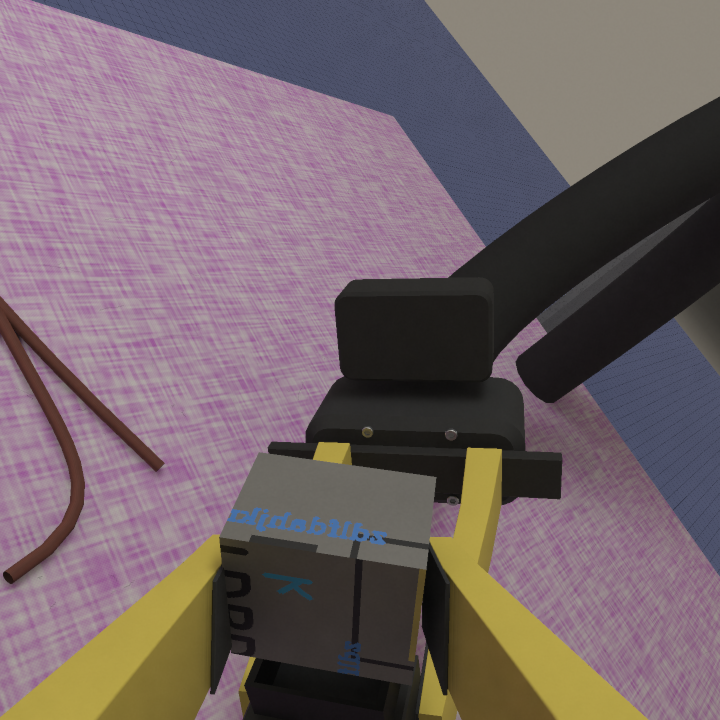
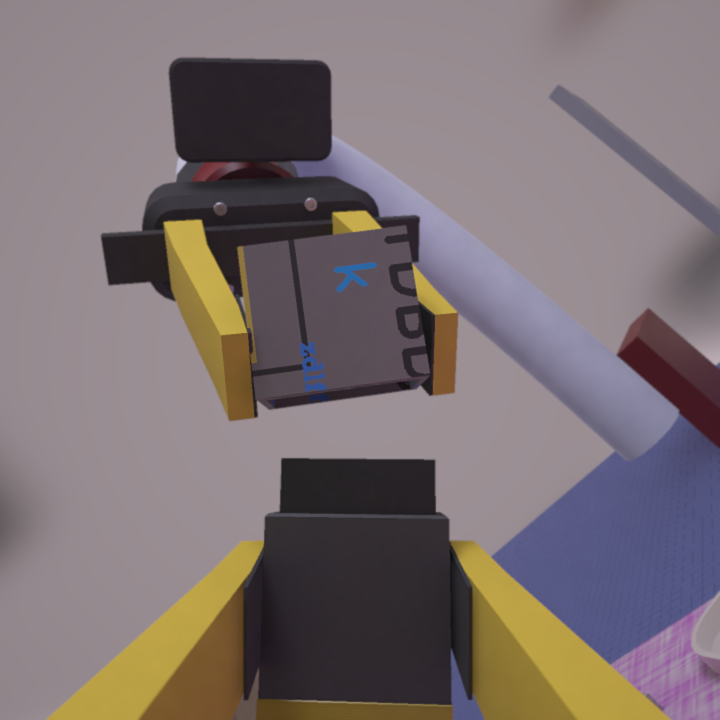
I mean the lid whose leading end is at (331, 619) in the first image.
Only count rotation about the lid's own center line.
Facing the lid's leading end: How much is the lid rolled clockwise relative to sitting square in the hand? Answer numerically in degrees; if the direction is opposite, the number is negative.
-11

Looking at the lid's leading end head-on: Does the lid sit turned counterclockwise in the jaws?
Yes
